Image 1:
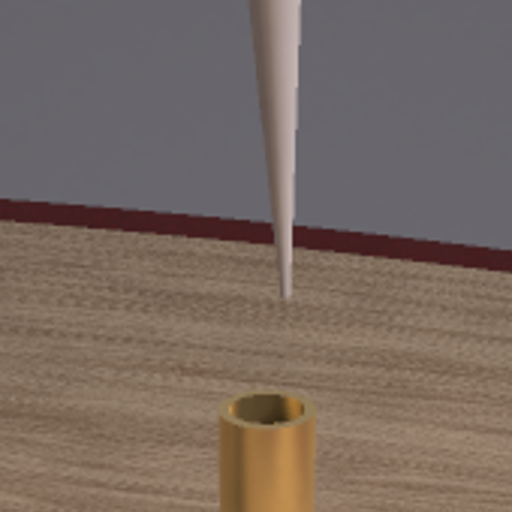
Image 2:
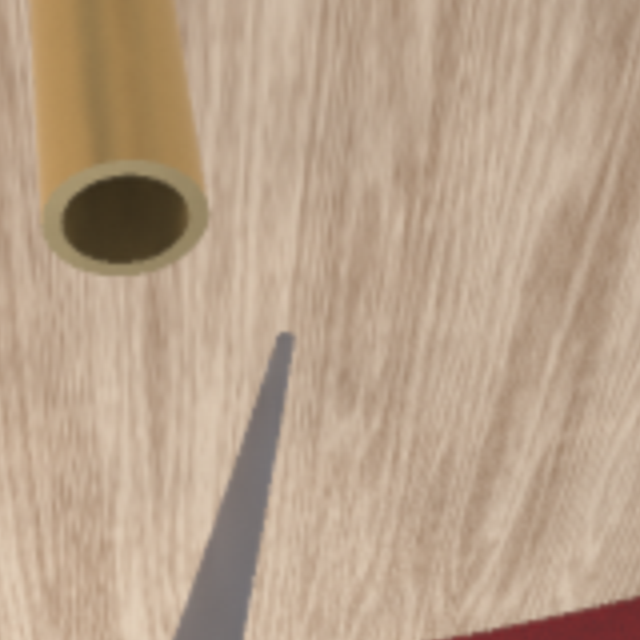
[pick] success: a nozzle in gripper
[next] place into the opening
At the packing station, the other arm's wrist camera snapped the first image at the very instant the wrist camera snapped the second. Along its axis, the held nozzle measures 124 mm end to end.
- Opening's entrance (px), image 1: [267, 408]
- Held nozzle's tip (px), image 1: [285, 295]
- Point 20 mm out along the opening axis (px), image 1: [267, 252]
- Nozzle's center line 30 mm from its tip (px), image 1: [277, 84]
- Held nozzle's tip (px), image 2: [286, 337]
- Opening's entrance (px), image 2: [125, 220]
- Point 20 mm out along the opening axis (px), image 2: [149, 438]
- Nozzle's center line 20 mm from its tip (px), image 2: [226, 574]
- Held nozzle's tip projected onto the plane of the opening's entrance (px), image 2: [263, 221]
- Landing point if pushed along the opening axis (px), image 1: [284, 378]
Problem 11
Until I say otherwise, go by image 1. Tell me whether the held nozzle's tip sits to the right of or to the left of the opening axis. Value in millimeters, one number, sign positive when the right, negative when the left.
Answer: 2.2
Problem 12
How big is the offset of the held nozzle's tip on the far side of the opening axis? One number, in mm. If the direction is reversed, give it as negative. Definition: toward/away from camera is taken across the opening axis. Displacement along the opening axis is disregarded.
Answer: 9.8
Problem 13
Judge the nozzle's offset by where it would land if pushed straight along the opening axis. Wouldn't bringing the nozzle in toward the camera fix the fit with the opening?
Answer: Yes
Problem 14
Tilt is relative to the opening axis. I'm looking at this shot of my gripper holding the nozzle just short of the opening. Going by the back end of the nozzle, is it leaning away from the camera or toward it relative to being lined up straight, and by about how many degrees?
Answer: Toward the camera, 18°
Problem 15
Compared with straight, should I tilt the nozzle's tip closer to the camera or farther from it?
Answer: Closer to the camera.
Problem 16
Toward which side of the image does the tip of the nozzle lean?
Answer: Right
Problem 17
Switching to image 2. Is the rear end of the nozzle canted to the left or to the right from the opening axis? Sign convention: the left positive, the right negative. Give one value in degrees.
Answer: 18
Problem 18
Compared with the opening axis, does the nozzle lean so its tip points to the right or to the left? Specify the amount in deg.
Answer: Right, 18°
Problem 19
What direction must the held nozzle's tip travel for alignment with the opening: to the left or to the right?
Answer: Left
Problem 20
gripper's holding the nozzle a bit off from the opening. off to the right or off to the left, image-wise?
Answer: to the right
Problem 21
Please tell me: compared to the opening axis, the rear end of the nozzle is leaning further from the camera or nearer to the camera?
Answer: Nearer
